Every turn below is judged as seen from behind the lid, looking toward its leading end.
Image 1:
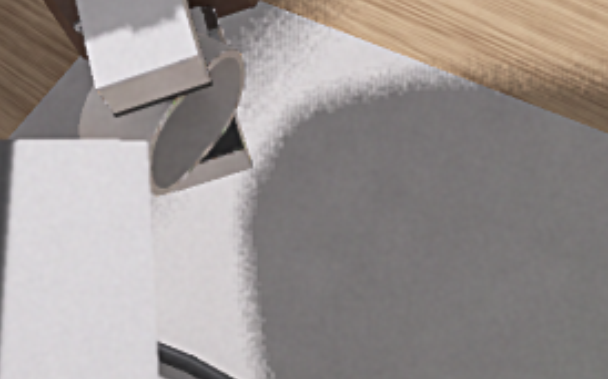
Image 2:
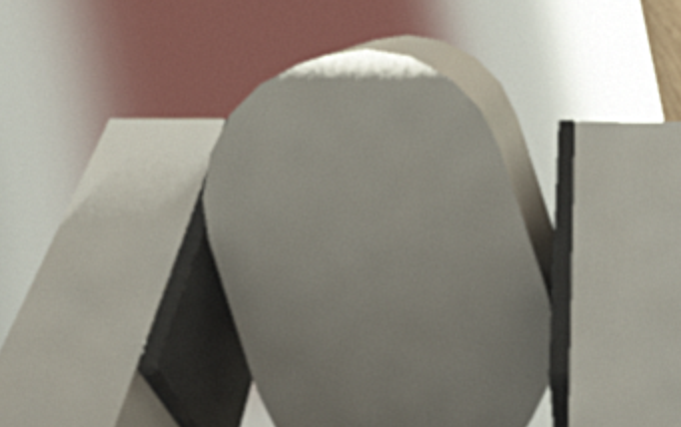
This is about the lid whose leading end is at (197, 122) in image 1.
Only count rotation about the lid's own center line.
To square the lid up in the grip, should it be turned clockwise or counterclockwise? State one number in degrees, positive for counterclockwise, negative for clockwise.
-18.1
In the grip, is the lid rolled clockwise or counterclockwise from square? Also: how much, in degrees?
Counterclockwise, 18.1°
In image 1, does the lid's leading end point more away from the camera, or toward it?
Toward
